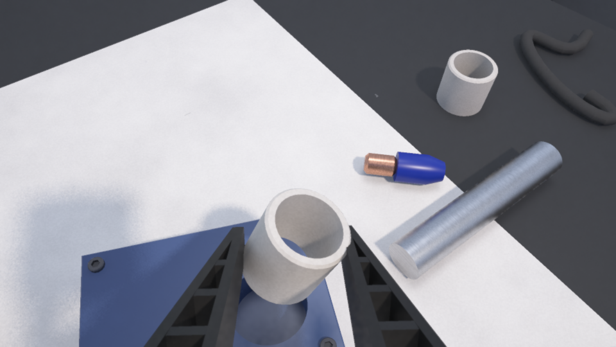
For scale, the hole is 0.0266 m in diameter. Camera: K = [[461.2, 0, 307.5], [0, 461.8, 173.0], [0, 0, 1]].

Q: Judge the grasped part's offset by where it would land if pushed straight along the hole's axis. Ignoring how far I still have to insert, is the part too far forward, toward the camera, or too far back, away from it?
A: It's too far back.
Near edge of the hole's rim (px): (271, 345)
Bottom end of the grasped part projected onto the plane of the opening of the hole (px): (282, 301)
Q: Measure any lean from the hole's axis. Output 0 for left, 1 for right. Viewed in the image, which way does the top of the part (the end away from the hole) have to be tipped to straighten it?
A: 0
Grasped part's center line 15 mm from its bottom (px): (298, 240)
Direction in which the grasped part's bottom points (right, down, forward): [-0.37, 0.59, 0.72]
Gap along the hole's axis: 28.8 mm
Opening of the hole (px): (268, 305)
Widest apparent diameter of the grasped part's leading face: 82 px
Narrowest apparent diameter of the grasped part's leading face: 69 px
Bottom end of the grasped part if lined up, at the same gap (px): (264, 269)
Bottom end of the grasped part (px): (280, 265)
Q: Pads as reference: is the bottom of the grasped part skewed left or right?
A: Left
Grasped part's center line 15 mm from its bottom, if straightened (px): (279, 241)
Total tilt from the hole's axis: 20°
